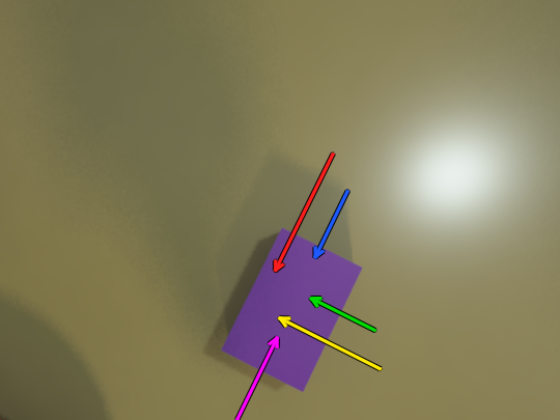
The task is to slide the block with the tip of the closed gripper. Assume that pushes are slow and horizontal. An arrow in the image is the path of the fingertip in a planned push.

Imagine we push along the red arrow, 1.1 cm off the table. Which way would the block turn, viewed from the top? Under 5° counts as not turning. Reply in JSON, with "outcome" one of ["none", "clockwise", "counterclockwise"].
{"outcome": "counterclockwise"}

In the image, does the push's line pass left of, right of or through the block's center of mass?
Left of it
